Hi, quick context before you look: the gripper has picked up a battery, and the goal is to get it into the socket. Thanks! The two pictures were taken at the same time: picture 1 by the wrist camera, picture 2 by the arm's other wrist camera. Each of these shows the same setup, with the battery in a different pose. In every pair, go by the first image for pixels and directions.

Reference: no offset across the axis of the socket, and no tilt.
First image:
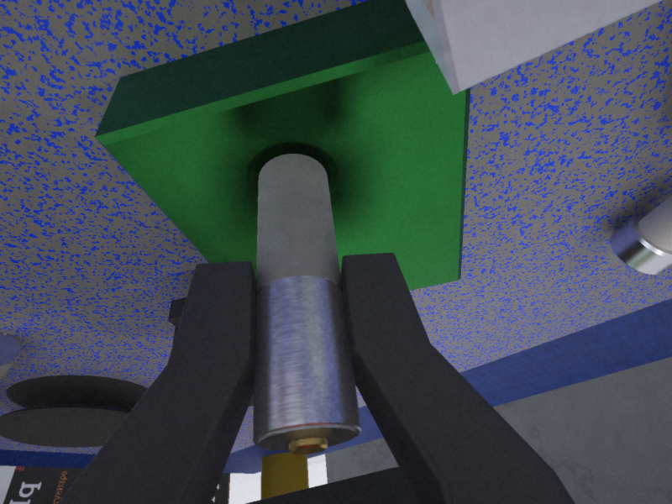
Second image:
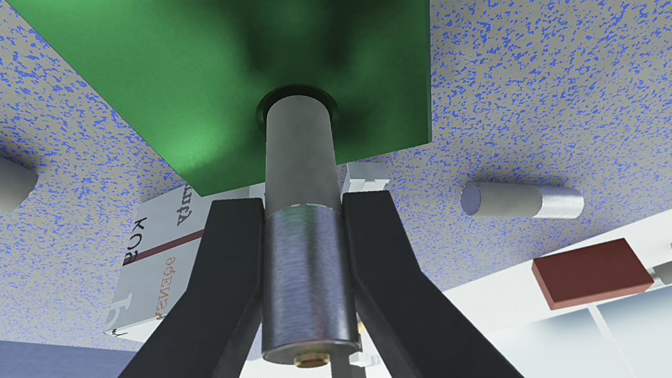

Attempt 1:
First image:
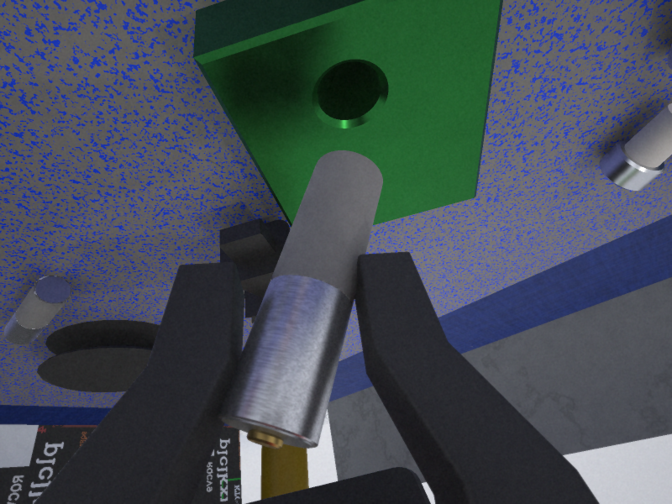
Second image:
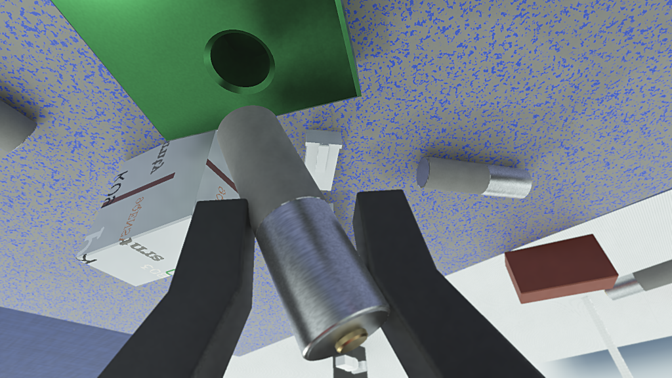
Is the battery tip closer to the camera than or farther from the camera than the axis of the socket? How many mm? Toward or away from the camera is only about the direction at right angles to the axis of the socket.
2.6 mm closer
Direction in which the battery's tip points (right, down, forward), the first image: [0.24, -0.81, 0.54]

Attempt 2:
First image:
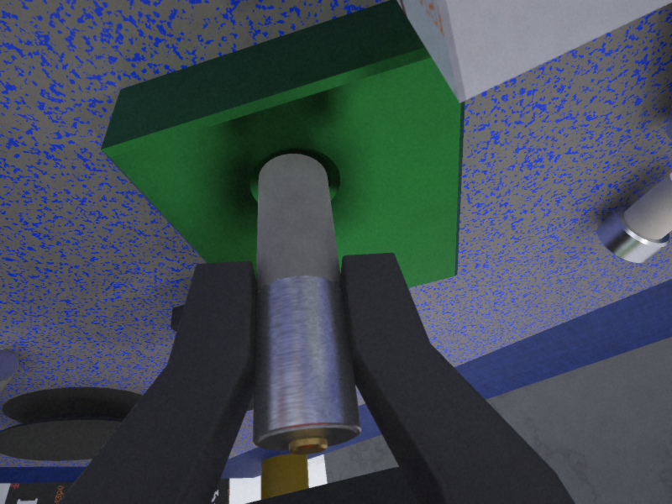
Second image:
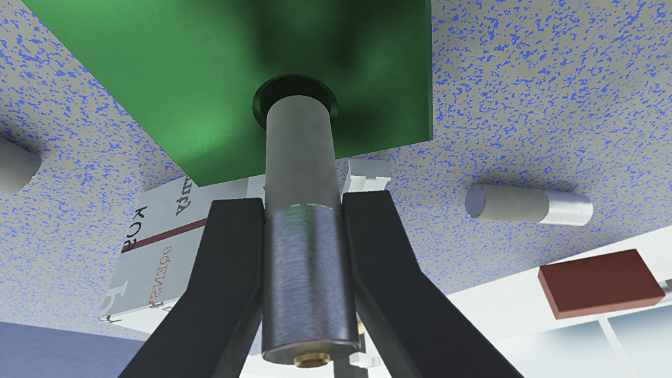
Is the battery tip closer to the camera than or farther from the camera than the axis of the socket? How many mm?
2.0 mm closer
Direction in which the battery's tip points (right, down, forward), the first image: [-0.10, -0.80, 0.60]

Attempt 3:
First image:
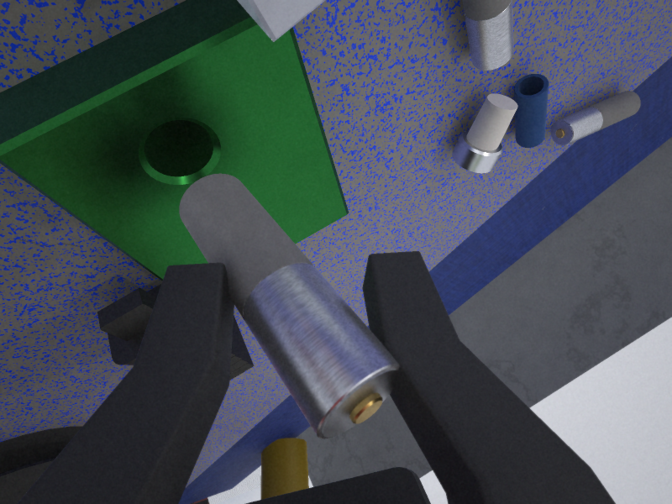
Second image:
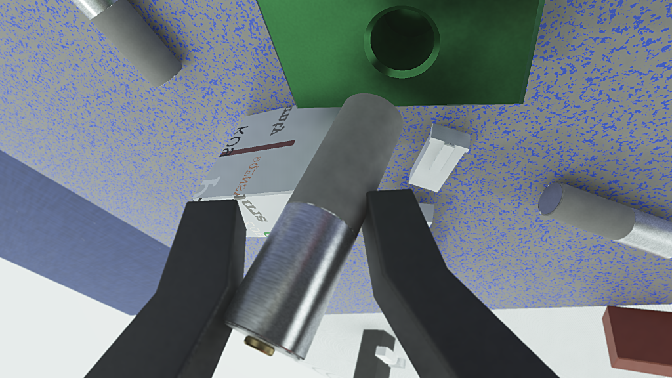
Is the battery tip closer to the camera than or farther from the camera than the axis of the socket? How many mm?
4.1 mm closer
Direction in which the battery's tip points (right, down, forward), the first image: [-0.57, -0.60, 0.56]
